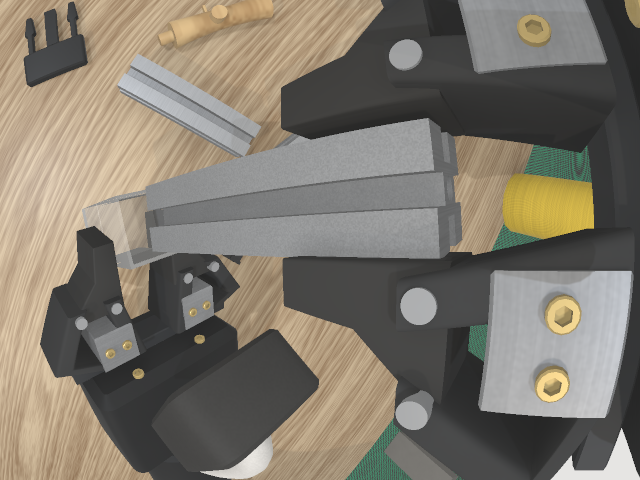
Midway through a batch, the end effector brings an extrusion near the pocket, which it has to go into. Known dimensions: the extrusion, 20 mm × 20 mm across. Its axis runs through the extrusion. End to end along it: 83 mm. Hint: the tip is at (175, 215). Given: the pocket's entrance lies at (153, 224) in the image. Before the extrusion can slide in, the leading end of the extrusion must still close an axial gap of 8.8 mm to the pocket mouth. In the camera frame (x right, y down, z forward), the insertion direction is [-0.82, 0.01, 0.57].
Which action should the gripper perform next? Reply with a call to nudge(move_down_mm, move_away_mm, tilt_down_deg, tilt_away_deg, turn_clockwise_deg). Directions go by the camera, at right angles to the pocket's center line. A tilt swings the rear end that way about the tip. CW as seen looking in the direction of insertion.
nudge(2.0, -4.2, 0, 0, -7)
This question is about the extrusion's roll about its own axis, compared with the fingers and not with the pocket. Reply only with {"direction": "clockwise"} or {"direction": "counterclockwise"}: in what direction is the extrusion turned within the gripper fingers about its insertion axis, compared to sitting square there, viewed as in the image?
{"direction": "counterclockwise"}
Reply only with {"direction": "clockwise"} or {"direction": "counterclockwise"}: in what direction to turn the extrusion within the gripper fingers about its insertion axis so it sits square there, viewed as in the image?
{"direction": "clockwise"}
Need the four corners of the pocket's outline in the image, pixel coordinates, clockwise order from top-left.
(118, 199), (173, 187), (185, 246), (133, 264)
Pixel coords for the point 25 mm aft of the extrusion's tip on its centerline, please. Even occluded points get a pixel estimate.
(221, 209)
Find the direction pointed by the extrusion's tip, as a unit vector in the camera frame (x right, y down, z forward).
[-0.82, 0.01, 0.57]
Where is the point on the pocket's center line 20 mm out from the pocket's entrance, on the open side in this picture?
(182, 221)
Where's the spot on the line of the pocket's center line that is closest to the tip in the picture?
(165, 223)
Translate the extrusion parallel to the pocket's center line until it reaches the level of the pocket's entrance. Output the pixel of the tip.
(163, 217)
